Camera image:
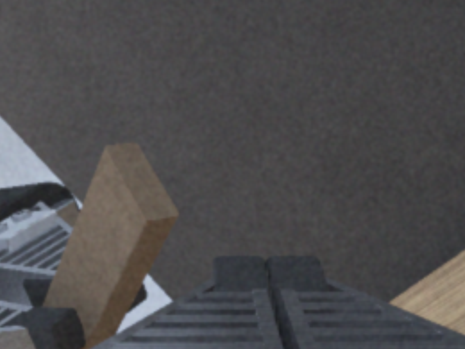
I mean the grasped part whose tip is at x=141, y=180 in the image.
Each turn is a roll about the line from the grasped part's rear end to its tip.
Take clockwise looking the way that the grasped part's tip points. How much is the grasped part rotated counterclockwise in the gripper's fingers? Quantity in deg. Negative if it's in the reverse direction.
21
